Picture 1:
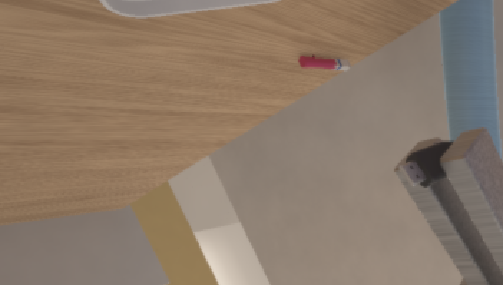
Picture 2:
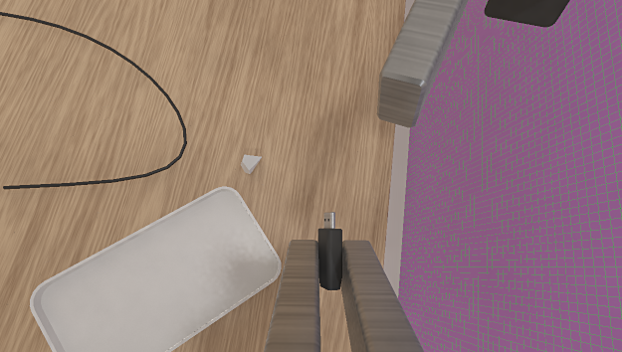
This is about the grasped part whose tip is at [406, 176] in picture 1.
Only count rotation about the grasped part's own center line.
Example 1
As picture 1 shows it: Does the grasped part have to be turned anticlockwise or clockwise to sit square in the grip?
clockwise
